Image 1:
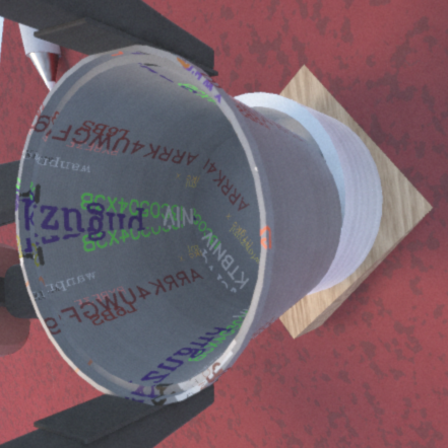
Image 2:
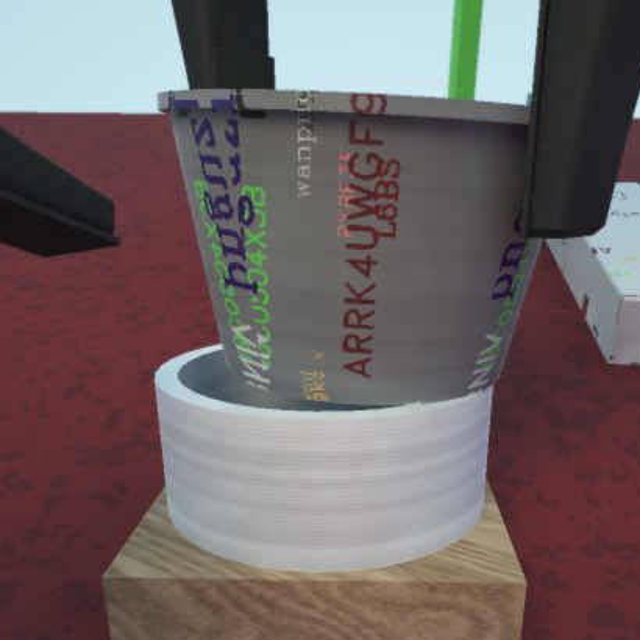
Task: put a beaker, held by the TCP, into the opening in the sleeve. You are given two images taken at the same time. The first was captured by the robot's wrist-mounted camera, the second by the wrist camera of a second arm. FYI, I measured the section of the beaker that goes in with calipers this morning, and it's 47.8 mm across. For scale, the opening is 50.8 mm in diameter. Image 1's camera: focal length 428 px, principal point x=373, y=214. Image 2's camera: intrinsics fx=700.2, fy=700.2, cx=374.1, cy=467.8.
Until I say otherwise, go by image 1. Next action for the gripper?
Tilt the beaker's back end 2.8° up in the image, pivoting on its leading end. Shift the beaker 4 mm up in the image and 5 mm away from the camera. Then push it straight in.
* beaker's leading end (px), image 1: x=261, y=216
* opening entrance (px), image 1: x=249, y=200
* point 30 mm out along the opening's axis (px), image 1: x=153, y=195
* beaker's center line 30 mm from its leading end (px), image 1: x=165, y=224
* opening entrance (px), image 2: x=326, y=368
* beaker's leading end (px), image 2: x=363, y=360
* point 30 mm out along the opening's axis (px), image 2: x=324, y=184
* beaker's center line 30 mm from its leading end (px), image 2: x=371, y=176
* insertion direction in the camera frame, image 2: [-0.02, 0.93, 0.38]
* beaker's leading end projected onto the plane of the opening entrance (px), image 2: x=363, y=367
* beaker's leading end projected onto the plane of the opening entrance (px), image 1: x=264, y=216
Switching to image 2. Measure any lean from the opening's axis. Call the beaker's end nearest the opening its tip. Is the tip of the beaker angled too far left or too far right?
Too far left
